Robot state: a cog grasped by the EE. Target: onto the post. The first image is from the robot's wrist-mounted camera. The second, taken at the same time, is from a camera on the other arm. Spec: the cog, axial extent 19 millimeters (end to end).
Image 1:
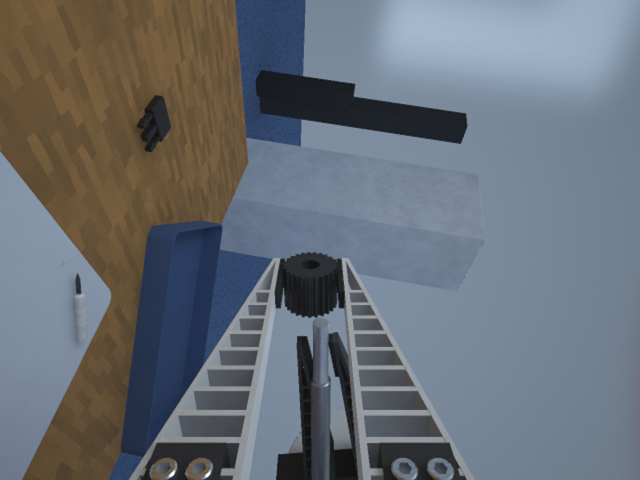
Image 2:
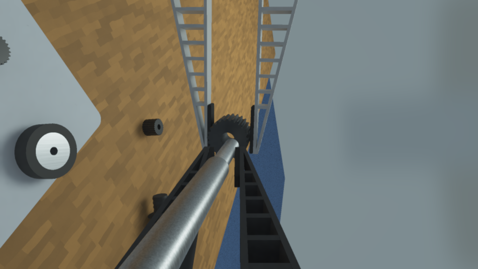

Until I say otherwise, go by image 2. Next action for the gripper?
Shift the cog 4 mm to the right. Then push it straight on.
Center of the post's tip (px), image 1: (320, 322)
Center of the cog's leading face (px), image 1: (310, 302)
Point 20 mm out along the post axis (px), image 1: (320, 285)
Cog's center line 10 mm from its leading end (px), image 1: (310, 283)
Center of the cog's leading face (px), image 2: (227, 139)
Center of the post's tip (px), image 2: (231, 145)
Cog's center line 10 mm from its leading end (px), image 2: (230, 135)
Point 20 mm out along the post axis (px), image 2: (237, 136)
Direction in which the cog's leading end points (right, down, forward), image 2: [-0.15, 0.23, -0.96]
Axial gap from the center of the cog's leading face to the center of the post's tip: 11 mm
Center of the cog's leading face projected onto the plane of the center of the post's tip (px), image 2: (223, 144)
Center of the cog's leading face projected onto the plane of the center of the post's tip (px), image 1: (311, 322)
